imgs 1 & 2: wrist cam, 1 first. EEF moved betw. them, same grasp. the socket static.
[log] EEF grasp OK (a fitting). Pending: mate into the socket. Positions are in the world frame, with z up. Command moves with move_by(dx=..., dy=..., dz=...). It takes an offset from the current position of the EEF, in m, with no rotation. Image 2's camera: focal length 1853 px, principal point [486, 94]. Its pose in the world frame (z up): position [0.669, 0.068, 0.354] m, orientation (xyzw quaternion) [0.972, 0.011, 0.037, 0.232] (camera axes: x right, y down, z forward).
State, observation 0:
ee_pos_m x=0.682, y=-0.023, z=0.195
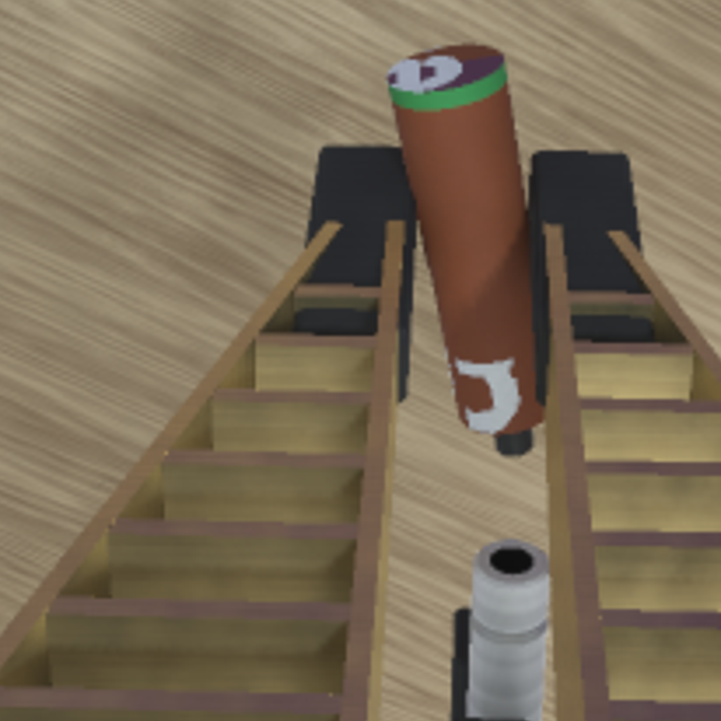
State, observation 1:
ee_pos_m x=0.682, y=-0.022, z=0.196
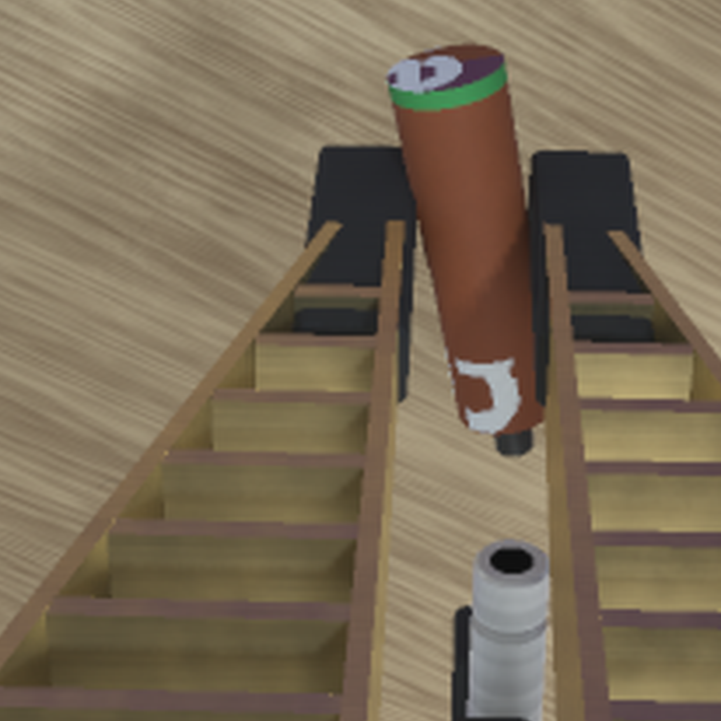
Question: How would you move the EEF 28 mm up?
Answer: move_by(dx=0.000, dy=0.000, dz=0.028)
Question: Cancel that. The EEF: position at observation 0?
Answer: x=0.682, y=-0.023, z=0.195
